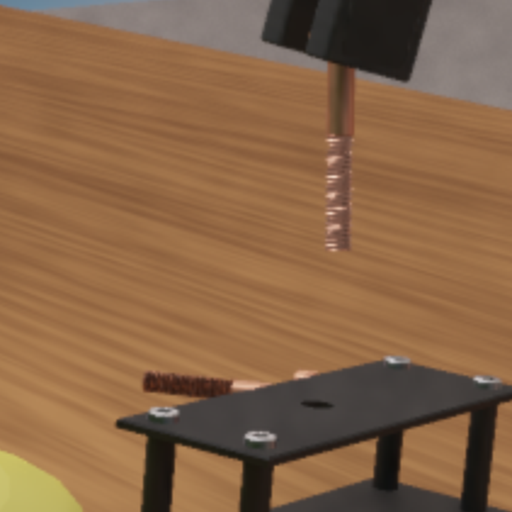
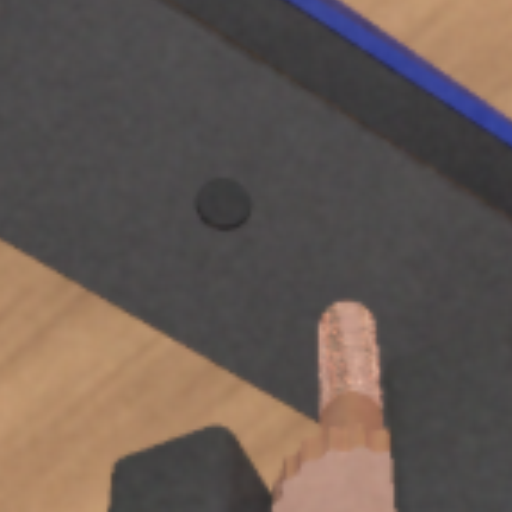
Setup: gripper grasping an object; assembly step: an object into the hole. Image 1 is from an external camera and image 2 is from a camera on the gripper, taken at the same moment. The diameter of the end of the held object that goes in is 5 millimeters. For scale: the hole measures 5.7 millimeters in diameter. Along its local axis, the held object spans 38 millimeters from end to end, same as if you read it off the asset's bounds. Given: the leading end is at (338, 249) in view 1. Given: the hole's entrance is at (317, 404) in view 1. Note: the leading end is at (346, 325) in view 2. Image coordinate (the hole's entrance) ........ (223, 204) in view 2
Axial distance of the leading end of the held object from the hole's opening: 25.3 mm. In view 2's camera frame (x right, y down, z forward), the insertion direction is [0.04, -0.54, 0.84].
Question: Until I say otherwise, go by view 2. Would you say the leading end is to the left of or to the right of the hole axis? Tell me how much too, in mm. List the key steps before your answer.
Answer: Leading end at (346, 325), hole at (223, 204)
Gap along the axis ≈ 25.3 mm
Pushed straight in, it lands at (351, 217)
Its miss has a component of 128.5 px to the right
Scale that way ≈ 9.92 px/mm
Offset = 128.5 / 9.92 = 13.0 mm
So: right, 13.0 mm

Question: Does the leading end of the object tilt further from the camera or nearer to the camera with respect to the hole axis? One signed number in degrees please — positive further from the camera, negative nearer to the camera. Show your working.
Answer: Leading end at (346, 325)
30 mm back along its center line: (354, 474)
If it were straight, that would be at (339, 500)
The difference has a component of 27.3 px nearer to the camera
At about 11.57 px/mm, that's 27.3 / 11.57 = 2.4 mm
Its back end leans asin(2.4 / 30) = 5° that way, so its leading end points further from the camera
So: 5
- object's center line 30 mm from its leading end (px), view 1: (341, 78)
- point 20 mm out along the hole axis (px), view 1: (327, 291)
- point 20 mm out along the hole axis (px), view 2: (206, 286)
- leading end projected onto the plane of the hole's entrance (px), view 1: (325, 389)

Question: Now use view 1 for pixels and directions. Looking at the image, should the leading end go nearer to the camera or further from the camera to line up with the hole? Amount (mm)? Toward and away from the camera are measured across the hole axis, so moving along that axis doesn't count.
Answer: nearer, 12.9 mm

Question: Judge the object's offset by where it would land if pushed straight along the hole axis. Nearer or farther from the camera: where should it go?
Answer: nearer
